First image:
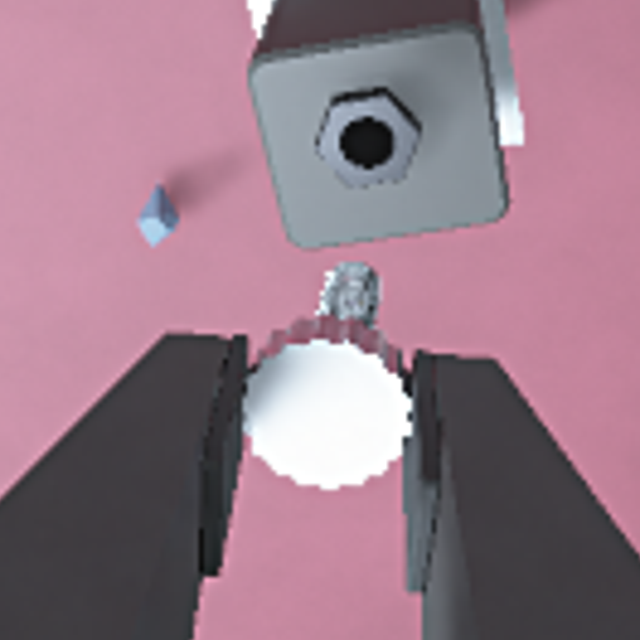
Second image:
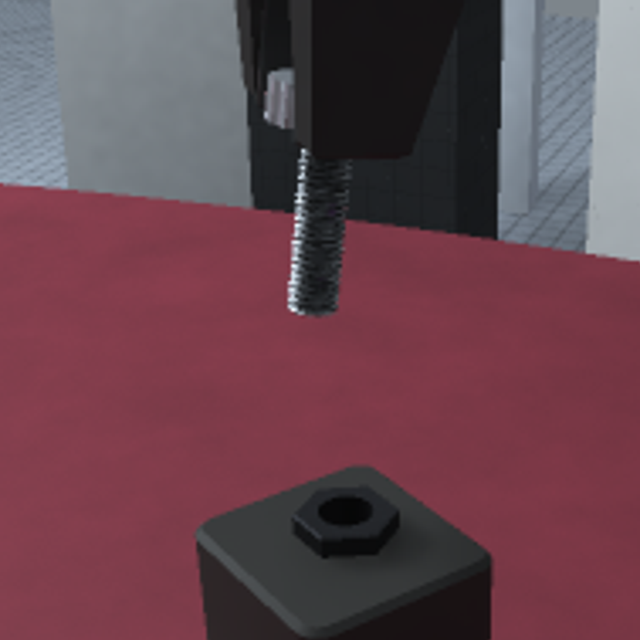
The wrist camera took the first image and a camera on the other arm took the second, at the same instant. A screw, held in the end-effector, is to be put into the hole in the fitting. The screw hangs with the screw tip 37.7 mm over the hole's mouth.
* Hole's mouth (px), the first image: [367, 143]
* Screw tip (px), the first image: [354, 285]
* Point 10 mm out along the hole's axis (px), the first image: [365, 170]
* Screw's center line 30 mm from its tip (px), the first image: [330, 389]
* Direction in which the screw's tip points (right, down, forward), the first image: [0.09, -0.32, 0.94]
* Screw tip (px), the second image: [312, 309]
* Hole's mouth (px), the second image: [345, 510]
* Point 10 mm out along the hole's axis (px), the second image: [343, 459]
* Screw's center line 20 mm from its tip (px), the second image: [323, 184]
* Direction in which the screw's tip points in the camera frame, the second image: [-0.12, 0.87, 0.48]
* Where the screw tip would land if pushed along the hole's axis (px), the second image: [321, 515]
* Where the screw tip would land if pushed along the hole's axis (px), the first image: [364, 165]

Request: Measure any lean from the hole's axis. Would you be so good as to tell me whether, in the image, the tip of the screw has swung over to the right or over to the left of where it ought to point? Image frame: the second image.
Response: It has swung 6.7° over to the left.

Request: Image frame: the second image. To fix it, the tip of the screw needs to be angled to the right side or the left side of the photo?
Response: It needs to be angled to the right side.

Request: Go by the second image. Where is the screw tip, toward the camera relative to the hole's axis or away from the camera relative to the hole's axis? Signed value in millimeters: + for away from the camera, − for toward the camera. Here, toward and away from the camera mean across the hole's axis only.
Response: -1.0

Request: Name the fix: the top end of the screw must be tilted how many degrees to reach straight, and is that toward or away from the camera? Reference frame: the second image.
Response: 5.2 degrees toward the camera

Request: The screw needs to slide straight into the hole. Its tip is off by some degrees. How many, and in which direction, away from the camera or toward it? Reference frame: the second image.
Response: 5.2 degrees, toward the camera.

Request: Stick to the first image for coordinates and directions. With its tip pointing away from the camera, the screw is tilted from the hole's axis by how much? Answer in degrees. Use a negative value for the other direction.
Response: 7.9

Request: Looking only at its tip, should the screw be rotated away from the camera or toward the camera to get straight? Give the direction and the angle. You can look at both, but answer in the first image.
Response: Toward the camera, 7.9°
